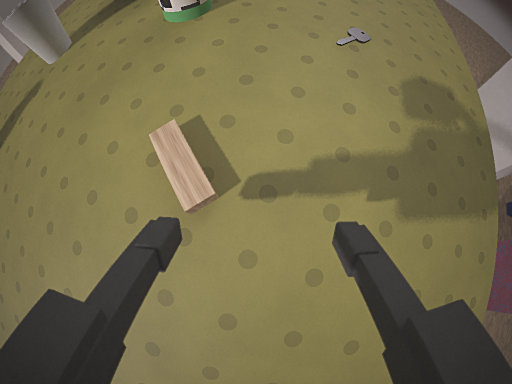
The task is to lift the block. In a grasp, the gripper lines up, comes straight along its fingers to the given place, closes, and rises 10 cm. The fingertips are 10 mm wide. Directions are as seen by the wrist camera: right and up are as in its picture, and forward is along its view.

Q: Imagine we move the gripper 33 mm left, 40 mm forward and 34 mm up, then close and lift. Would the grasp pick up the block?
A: Yes.

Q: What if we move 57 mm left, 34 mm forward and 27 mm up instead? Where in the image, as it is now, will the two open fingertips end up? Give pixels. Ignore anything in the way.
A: (120, 176) and (217, 177)

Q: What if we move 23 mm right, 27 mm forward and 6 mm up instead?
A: (236, 211) and (354, 213)
